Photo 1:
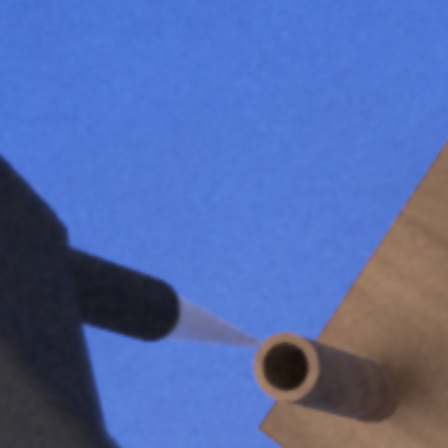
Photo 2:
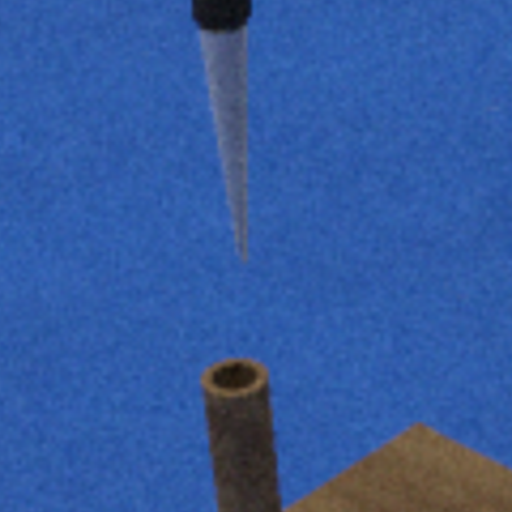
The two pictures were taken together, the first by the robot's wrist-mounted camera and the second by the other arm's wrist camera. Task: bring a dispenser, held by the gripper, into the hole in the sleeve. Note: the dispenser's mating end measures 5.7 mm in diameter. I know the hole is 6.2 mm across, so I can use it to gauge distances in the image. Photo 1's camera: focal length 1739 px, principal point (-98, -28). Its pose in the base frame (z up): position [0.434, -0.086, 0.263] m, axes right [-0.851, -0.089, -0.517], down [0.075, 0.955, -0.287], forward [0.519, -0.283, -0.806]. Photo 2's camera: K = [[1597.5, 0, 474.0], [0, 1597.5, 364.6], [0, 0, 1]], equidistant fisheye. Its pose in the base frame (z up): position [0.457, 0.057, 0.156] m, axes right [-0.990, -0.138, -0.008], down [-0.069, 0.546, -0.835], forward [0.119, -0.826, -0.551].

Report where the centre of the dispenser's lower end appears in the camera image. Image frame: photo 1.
(257, 344)
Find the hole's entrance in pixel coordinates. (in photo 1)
(285, 366)
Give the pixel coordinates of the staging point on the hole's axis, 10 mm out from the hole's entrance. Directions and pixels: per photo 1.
(257, 358)
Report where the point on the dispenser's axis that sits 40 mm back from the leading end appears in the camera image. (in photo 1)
(118, 299)
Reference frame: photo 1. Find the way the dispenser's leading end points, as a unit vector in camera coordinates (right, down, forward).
[0.52, 0.29, 0.81]
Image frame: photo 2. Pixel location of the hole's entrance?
(234, 376)
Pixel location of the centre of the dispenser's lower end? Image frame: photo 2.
(243, 259)
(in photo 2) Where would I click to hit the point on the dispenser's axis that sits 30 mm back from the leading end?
(223, 31)
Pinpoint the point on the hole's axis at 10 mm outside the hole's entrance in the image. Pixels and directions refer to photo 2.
(227, 309)
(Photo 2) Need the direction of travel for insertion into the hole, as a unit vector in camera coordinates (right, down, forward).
[0.01, 0.83, 0.55]
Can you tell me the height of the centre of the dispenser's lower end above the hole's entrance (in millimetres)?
16.7 mm
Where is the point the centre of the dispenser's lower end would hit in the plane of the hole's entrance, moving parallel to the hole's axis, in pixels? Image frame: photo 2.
(254, 373)
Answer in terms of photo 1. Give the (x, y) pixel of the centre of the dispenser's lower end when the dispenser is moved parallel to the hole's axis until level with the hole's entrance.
(303, 358)
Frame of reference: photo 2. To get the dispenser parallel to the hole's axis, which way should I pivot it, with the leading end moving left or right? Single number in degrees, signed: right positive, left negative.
0
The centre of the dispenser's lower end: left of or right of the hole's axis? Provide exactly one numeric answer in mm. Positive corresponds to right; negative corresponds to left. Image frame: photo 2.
2.6
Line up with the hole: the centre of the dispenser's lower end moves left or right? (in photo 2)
left
